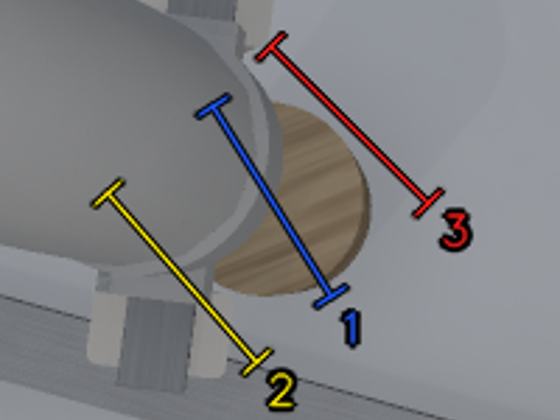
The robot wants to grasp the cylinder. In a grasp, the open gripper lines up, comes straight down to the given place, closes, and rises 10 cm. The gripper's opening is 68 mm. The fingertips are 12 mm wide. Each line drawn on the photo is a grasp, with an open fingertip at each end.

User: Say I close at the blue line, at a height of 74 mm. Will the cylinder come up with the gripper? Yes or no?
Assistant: Yes
